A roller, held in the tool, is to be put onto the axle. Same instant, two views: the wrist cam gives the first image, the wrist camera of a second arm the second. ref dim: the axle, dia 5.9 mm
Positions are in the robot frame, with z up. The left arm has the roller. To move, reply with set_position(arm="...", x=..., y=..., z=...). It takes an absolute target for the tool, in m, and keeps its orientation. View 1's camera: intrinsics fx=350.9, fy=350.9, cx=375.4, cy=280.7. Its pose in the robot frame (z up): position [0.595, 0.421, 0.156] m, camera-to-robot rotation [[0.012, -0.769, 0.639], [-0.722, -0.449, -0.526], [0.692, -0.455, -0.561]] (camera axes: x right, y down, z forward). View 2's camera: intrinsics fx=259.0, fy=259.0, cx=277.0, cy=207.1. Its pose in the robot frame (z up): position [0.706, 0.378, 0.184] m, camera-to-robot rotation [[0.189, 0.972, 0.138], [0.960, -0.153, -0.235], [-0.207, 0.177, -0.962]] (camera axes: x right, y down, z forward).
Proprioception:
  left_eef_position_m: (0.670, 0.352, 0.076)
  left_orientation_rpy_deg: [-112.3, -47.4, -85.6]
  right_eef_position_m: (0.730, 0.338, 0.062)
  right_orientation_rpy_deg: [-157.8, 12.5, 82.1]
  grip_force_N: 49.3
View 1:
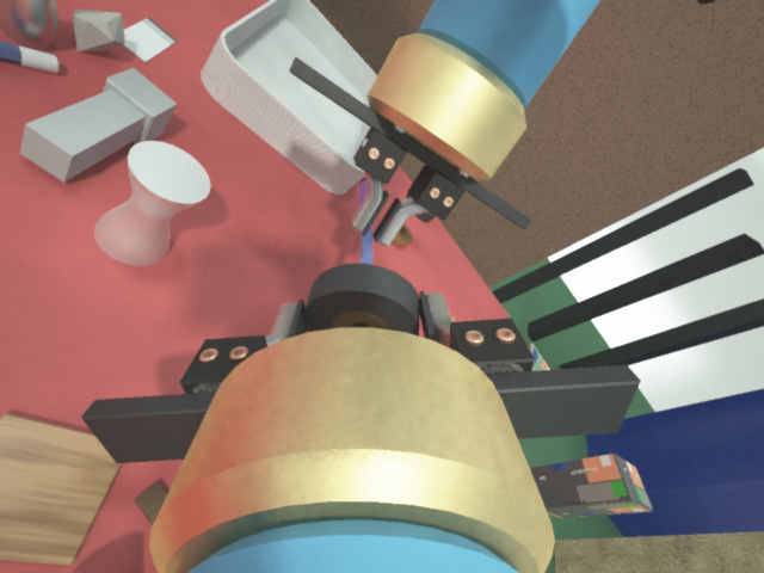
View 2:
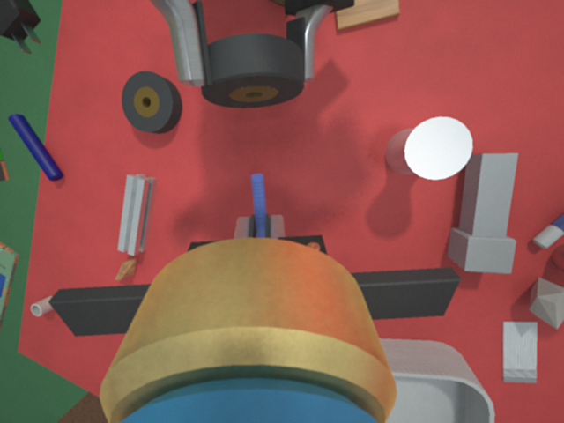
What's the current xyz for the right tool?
(0.730, 0.338, 0.062)
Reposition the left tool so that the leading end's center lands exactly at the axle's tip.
set_position(arm="left", x=0.702, y=0.344, z=0.066)
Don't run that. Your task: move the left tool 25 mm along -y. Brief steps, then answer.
Now at (0.670, 0.352, 0.076)
Move by (0.000, -0.025, 0.000)
x: 0.670 + 0.000 = 0.670
y: 0.352 - 0.025 = 0.327
z: 0.076 + 0.000 = 0.076
Answer: set_position(arm="left", x=0.670, y=0.327, z=0.076)
